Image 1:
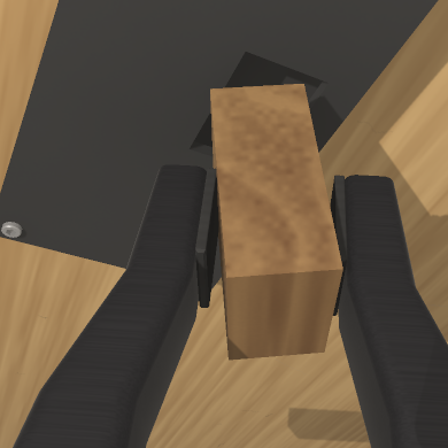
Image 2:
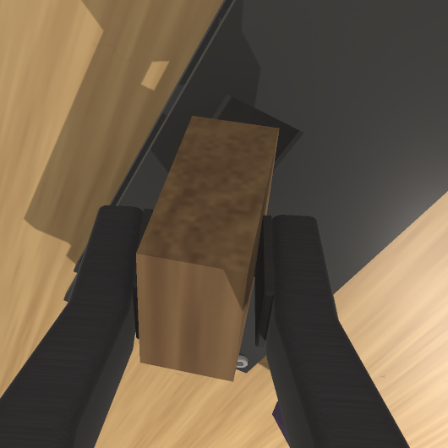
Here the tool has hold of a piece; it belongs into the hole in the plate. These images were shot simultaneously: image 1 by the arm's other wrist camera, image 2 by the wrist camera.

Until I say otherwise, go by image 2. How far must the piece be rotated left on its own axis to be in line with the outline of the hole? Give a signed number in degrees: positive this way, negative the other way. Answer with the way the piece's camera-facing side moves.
-24.8
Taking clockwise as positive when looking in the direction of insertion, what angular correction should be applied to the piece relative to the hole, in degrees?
24.8°
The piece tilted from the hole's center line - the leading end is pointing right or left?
right
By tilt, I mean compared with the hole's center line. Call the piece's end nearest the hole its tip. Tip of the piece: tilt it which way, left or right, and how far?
5.2° to the left
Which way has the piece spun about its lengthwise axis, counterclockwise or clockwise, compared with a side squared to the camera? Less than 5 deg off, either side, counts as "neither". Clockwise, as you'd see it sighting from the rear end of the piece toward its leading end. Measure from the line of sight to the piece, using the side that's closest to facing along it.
counterclockwise
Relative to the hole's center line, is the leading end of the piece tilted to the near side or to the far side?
far side
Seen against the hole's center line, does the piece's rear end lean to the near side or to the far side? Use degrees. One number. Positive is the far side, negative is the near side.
-2.3
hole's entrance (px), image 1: x=255, y=117
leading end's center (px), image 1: x=255, y=138
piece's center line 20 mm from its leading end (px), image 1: x=265, y=211
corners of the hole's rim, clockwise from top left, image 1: x=245, y=51, x=329, y=83, x=264, y=173, x=189, y=149
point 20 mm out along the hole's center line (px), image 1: x=256, y=184
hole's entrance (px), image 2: x=232, y=161
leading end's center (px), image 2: x=230, y=178
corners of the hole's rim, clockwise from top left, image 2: x=227, y=94, x=303, y=132, x=236, y=217, x=168, y=186
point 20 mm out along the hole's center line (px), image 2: x=224, y=218
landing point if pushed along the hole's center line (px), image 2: x=232, y=160
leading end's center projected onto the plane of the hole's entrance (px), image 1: x=255, y=117
